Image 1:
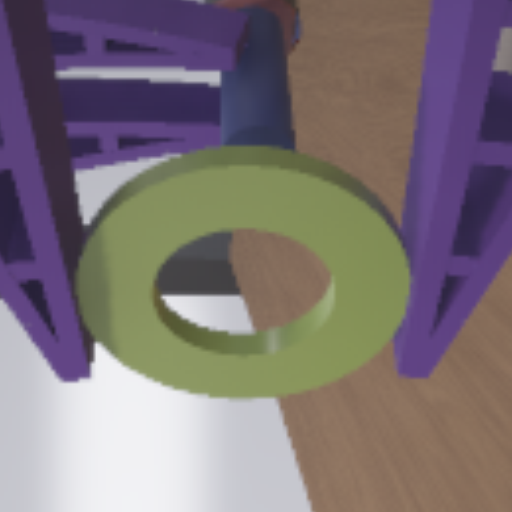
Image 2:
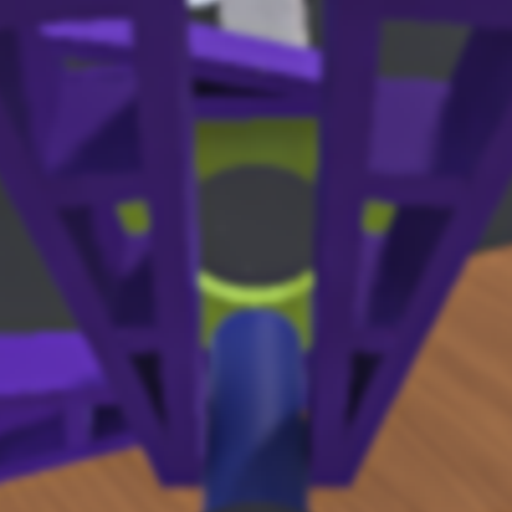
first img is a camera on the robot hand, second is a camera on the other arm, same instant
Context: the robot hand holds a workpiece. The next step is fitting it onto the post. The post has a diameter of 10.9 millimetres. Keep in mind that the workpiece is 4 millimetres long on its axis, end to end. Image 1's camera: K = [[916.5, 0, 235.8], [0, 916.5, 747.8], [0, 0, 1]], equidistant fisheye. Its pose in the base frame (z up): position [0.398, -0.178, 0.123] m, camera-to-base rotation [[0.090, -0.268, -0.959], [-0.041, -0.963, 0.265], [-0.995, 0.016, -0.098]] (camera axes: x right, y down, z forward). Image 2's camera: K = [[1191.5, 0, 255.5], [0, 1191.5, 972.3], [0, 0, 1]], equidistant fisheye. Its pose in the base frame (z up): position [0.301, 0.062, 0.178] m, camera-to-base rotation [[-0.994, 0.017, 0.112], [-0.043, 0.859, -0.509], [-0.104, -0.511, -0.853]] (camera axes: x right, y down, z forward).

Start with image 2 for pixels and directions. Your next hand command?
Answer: It's lined up and straight, so guide it straight on.
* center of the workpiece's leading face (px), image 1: (243, 273)
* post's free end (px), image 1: (258, 155)
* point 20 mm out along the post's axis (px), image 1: (262, 241)
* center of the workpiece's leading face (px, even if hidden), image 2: (255, 235)
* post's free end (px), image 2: (256, 346)
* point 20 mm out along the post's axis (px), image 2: (256, 272)
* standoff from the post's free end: 26.4 mm
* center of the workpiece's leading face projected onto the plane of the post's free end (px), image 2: (255, 328)
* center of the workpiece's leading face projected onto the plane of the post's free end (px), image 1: (240, 155)
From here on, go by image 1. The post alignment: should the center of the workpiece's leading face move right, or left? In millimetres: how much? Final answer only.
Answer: right, 2.6 mm
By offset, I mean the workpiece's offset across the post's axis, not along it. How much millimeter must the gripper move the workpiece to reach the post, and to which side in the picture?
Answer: 2.6 mm to the right
